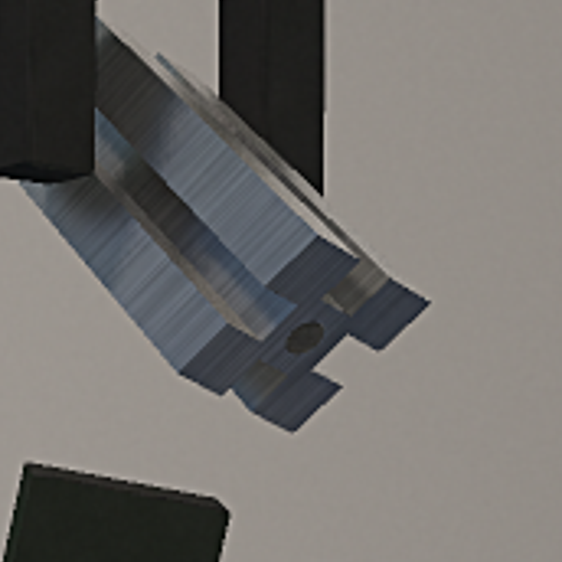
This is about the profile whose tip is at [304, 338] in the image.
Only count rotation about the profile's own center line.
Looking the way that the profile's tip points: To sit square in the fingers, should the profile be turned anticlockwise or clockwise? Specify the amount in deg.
clockwise, 18.3°
